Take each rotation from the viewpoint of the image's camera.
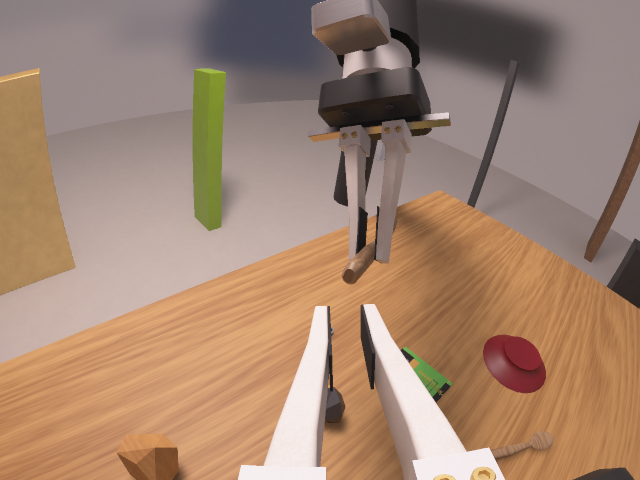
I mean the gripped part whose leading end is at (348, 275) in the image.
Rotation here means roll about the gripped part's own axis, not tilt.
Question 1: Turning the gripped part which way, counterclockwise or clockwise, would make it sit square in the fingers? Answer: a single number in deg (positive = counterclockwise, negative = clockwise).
29
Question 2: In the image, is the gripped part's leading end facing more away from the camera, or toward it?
Toward
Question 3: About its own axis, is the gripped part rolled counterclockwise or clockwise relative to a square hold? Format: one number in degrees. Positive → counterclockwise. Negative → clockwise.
-29
